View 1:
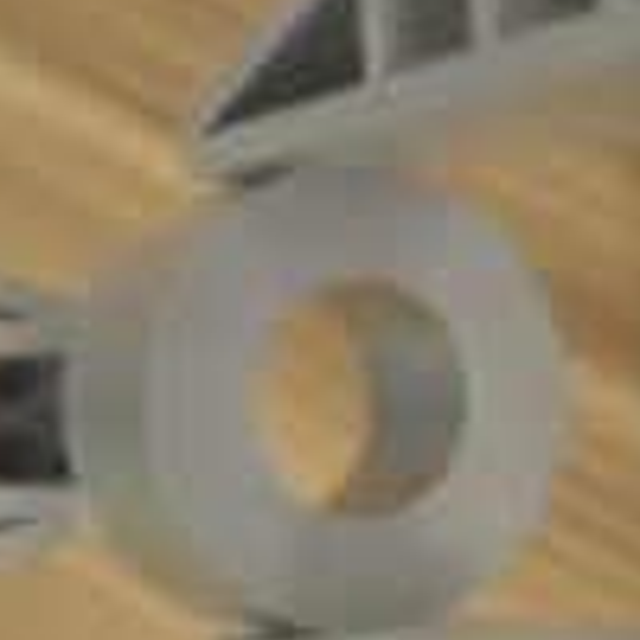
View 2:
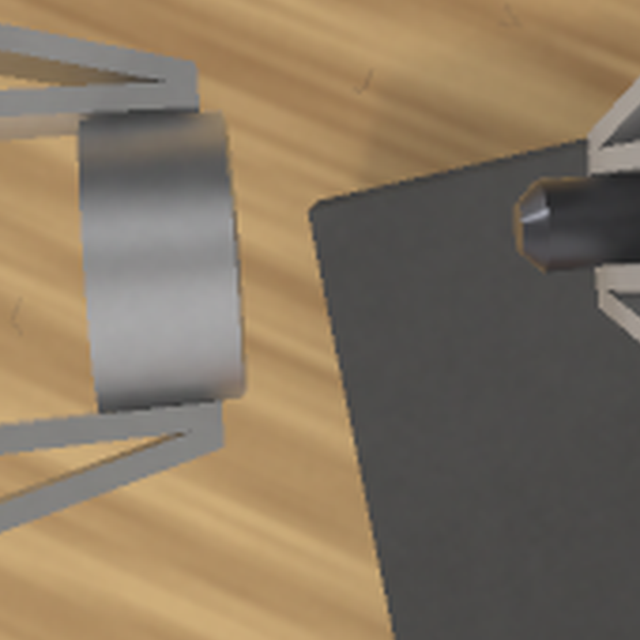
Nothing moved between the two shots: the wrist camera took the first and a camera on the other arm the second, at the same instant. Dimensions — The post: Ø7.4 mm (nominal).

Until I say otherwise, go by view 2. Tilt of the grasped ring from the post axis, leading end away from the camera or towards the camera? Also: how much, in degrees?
0.0°
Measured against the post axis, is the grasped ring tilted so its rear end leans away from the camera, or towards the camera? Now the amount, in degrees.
0.0°
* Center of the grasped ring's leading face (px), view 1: (268, 404)
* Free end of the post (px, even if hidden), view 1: (102, 414)
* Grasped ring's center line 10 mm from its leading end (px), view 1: (359, 398)
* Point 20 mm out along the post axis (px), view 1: (254, 405)
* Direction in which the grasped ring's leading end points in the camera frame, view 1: [-0.47, 0.07, 0.88]
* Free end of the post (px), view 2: (518, 228)
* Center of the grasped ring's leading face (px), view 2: (234, 253)
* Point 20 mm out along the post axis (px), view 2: (256, 251)
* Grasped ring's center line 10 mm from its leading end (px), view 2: (93, 266)
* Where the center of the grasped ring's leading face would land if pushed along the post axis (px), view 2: (518, 228)
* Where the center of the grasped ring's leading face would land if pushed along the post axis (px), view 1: (102, 414)
